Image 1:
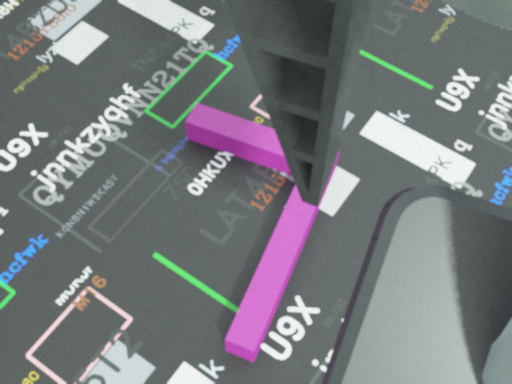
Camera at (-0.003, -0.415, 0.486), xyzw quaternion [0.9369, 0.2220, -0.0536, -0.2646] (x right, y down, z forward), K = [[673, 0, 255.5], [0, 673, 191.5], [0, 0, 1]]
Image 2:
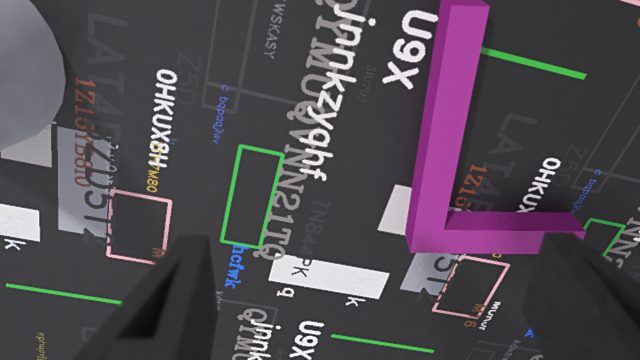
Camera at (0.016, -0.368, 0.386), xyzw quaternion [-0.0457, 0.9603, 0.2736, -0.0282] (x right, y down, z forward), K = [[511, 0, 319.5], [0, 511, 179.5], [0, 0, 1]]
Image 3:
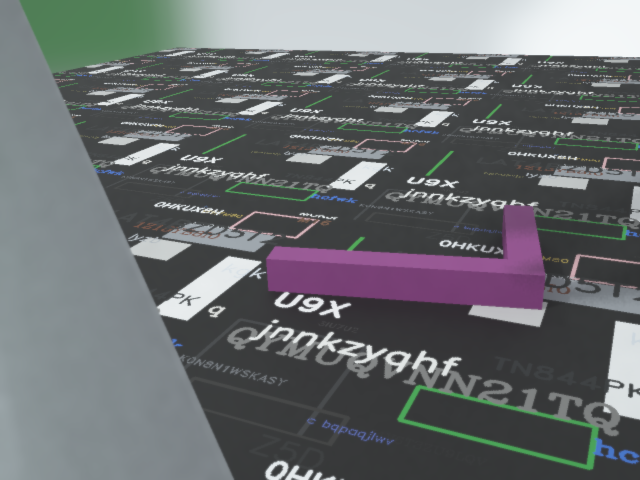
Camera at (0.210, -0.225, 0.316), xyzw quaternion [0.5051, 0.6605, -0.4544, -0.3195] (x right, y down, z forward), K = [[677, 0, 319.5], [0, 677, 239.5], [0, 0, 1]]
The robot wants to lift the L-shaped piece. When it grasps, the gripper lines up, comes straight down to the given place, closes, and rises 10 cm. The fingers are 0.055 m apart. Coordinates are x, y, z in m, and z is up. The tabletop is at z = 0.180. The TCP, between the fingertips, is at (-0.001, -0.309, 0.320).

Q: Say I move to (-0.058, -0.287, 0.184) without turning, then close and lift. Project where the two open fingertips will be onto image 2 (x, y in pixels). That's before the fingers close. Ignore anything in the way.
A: (394, 104) and (522, 104)

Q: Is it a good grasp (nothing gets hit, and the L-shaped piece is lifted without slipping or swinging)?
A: Yes

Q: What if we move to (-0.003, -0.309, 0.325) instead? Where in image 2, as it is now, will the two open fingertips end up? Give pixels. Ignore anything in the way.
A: (219, 297) and (553, 293)

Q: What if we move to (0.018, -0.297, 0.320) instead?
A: (108, 319) and (412, 315)

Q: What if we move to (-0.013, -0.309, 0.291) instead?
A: (287, 188) and (533, 187)

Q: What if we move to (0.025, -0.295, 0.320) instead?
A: (70, 324) and (373, 320)
